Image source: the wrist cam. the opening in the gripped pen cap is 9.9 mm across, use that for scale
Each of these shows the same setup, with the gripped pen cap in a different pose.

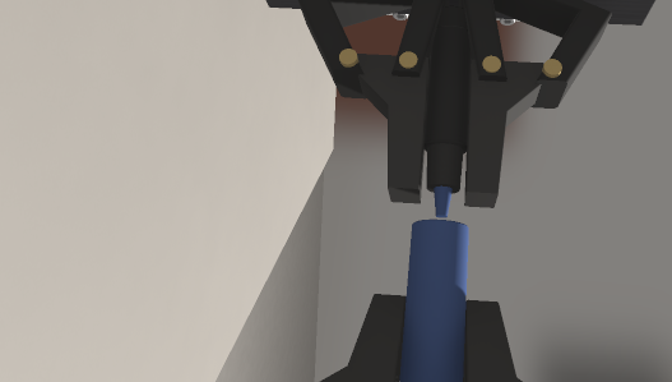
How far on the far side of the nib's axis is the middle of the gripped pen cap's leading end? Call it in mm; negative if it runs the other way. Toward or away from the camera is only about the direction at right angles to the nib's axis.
0
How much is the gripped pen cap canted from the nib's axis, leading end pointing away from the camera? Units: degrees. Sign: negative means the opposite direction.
-2
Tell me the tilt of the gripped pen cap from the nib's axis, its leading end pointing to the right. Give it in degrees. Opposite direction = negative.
0
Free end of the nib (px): [441, 216]

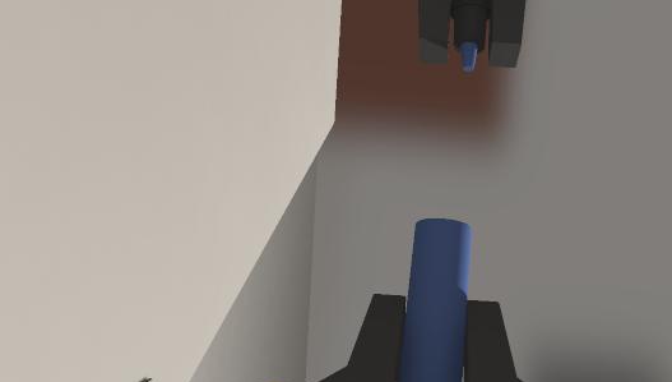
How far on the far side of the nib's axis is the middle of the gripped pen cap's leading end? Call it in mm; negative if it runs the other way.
8
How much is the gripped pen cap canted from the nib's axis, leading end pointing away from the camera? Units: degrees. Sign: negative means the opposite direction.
0
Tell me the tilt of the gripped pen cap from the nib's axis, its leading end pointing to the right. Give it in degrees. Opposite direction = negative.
2
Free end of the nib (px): [468, 68]

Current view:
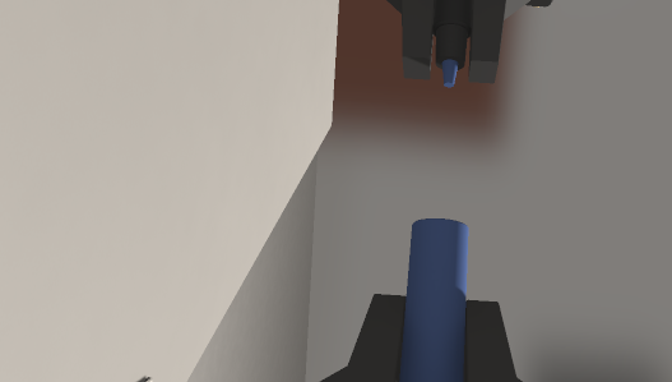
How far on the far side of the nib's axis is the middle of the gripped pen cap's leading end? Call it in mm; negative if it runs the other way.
-2
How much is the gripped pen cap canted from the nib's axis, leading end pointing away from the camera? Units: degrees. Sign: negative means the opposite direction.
0
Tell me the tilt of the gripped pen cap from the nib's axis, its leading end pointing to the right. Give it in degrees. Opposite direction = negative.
0
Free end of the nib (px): [448, 85]

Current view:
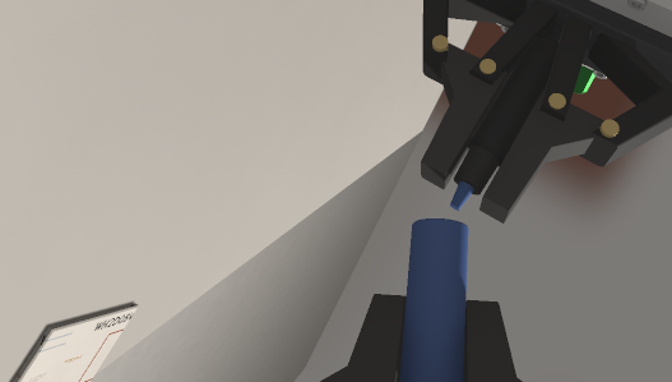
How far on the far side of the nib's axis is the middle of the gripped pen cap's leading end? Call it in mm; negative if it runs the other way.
-11
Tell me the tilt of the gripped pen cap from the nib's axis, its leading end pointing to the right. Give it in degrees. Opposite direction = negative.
-27
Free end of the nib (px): [454, 207]

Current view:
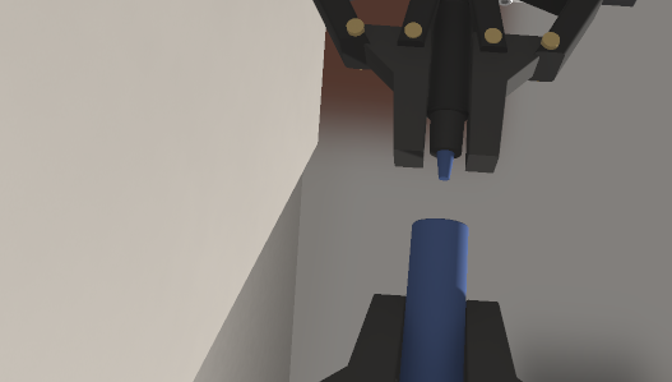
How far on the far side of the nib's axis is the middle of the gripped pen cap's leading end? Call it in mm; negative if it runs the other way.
0
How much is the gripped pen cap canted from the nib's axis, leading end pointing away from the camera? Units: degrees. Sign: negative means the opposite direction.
0
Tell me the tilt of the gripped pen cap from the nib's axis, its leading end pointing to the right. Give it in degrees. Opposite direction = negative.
0
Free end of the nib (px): [444, 178]

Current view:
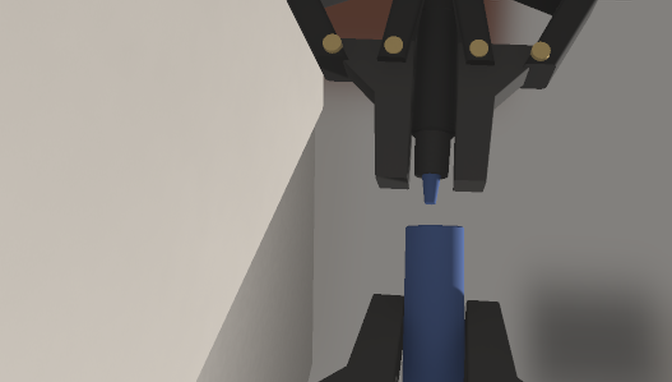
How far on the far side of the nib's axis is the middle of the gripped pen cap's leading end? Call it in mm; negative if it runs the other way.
-2
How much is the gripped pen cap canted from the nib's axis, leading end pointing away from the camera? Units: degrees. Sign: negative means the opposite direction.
-6
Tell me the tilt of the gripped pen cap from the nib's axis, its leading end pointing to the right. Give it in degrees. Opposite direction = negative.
-2
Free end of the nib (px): [430, 203]

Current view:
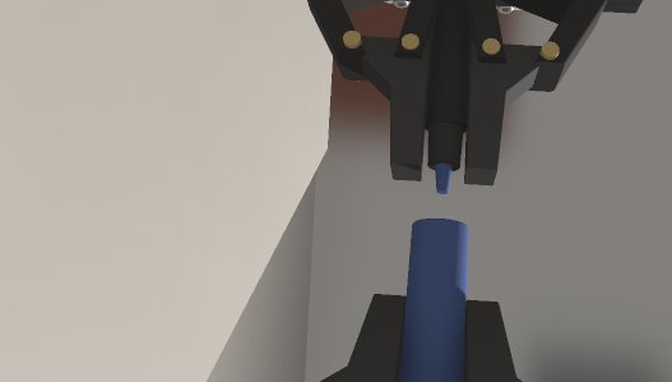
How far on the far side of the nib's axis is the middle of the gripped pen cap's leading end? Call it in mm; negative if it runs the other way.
0
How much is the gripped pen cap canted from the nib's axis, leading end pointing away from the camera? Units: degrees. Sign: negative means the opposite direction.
0
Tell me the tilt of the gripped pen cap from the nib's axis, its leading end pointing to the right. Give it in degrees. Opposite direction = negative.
0
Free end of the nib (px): [442, 192]

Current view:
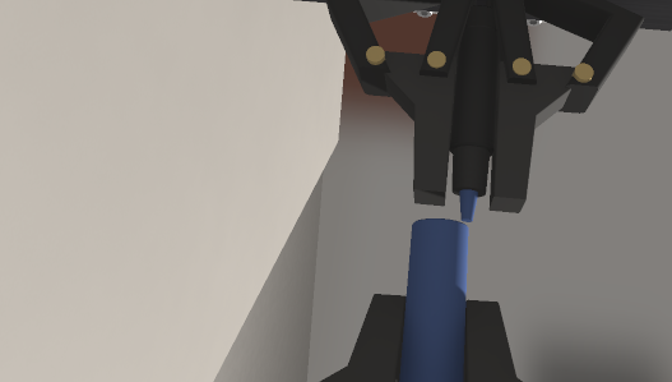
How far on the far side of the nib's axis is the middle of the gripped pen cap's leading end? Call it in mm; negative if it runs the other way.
3
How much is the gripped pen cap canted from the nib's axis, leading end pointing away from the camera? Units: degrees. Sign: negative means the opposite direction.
1
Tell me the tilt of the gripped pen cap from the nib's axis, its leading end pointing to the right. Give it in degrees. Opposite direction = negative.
-2
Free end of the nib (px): [466, 220]
